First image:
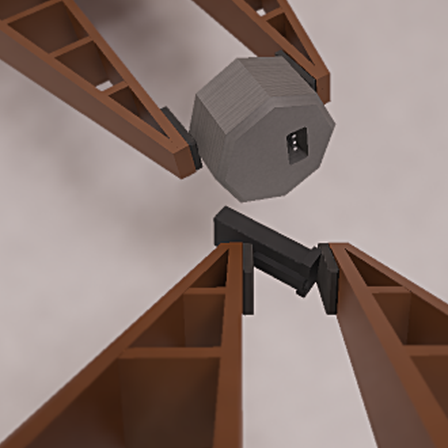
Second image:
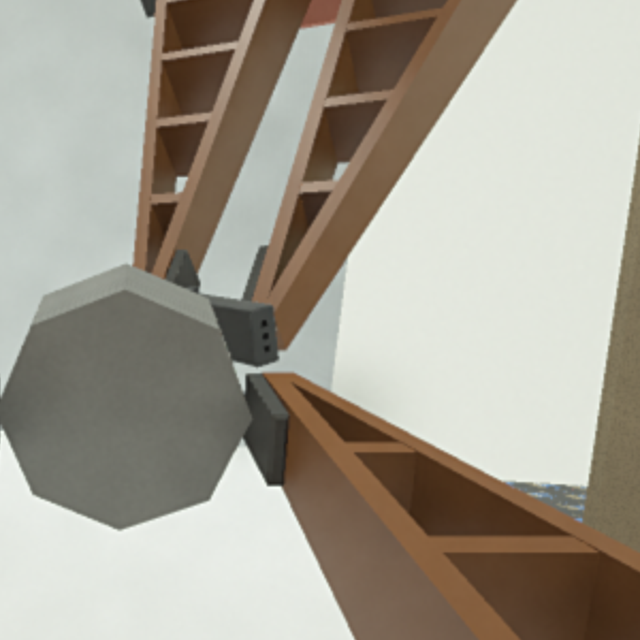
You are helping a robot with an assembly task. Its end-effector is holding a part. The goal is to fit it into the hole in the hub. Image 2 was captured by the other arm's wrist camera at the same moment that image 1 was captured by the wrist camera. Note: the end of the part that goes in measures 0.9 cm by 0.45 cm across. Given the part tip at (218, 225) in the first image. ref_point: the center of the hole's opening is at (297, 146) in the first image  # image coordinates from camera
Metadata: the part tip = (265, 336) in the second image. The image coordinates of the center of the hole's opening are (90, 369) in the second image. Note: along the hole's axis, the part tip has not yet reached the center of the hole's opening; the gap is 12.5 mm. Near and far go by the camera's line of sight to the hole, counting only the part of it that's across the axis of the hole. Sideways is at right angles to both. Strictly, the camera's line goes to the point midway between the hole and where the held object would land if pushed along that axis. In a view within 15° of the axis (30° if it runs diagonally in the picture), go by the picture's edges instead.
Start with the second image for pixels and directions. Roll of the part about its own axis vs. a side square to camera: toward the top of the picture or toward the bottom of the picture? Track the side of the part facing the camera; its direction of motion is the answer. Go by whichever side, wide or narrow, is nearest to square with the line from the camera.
Down
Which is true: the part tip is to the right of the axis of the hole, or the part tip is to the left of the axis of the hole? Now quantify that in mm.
25.8 mm right
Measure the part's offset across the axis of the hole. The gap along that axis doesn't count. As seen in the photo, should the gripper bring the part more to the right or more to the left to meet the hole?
It should bring it more to the left.
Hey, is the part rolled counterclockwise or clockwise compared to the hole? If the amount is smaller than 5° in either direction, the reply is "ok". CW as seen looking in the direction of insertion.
Clockwise
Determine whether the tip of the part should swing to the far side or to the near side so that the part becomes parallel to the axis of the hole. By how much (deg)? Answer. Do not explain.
1° to the far side
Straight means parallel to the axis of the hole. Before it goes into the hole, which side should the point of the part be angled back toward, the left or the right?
It should be angled back toward the left.
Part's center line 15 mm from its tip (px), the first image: (280, 257)
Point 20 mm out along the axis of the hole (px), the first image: (344, 202)
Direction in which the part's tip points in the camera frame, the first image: [-0.85, -0.45, 0.28]
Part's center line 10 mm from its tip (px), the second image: (226, 328)
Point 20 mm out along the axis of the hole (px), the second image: (96, 332)
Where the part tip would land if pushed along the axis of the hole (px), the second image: (277, 360)
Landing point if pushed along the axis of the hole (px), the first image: (194, 187)
